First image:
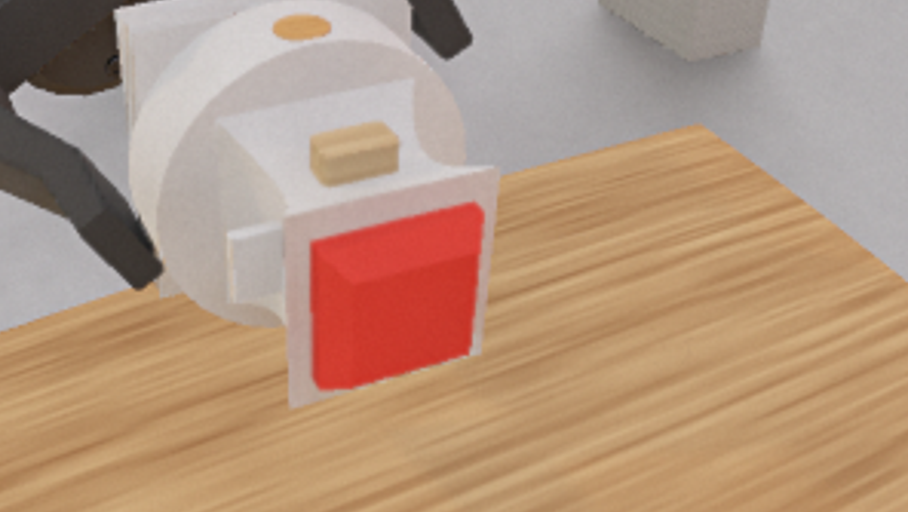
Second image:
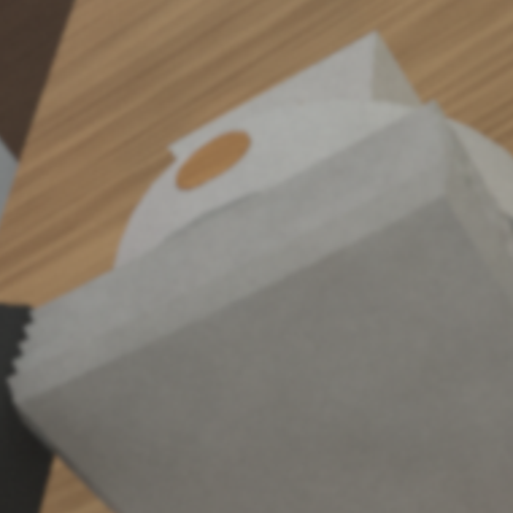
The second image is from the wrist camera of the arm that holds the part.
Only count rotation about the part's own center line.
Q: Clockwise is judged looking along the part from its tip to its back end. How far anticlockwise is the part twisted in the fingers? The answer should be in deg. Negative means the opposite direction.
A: -29.2

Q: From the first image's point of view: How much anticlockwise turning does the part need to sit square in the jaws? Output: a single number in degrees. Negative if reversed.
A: +29.2

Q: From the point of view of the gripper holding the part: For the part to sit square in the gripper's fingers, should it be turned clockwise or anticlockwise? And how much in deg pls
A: Clockwise, 29.2 deg

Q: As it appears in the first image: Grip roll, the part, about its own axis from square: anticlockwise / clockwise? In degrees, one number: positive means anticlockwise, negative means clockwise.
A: -29.2
